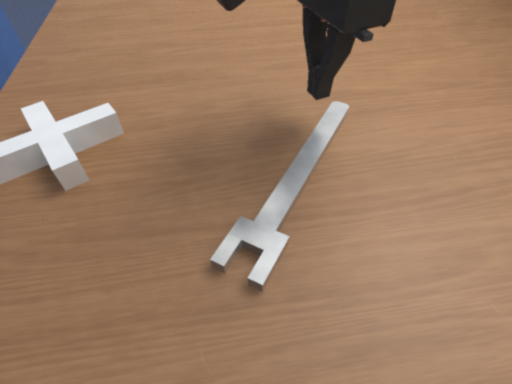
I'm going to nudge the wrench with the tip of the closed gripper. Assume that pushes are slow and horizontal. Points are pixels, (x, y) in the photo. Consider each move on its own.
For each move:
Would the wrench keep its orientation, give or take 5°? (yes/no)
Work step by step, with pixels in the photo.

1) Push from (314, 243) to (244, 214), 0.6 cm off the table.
Center of mass: (295, 180)
Looking along the push, its line passes 5.9 cm left of the center of mass.
Pushing on the left turns it clockwise.
Answer: no

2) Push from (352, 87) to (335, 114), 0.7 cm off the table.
Center of mass: (295, 180)
The line of the push goes through the center of mass.
That leaves almost no lever to turn it.
Answer: yes

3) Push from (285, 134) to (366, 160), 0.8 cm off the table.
Center of mass: (295, 180)
Looking along the push, its line passes 5.8 cm left of the center of mass.
Pushing on the left turns it clockwise.
Answer: no
